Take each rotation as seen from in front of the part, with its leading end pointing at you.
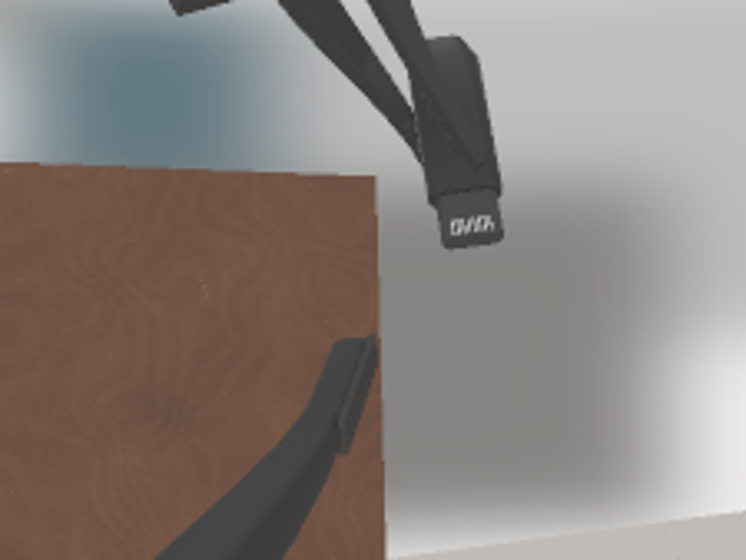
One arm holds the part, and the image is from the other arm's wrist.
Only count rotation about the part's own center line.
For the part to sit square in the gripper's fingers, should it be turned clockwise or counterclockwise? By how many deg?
clockwise, 18°
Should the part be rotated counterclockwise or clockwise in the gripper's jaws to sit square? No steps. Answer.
clockwise
